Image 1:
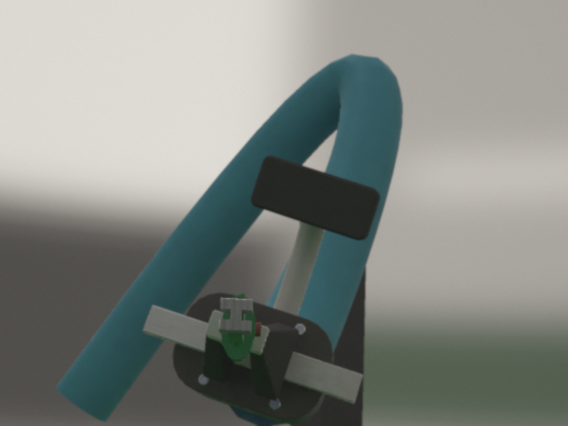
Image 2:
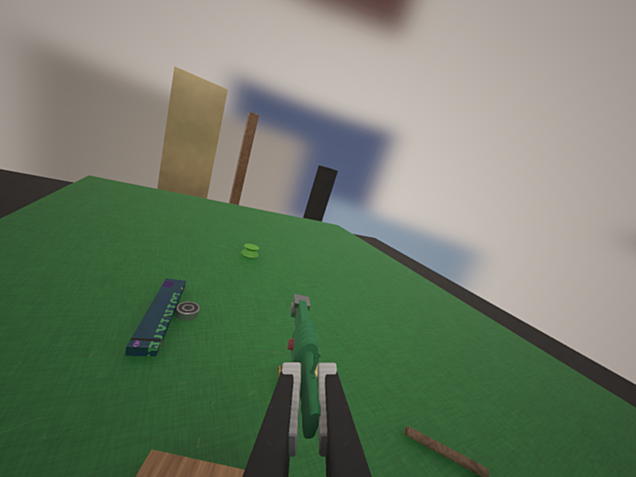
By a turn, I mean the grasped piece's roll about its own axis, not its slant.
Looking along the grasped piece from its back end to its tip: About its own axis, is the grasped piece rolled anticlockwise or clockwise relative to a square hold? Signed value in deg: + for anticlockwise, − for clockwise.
-16
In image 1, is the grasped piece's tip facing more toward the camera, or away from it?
toward
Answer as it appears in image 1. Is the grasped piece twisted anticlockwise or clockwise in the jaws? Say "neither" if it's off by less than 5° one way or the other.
anticlockwise
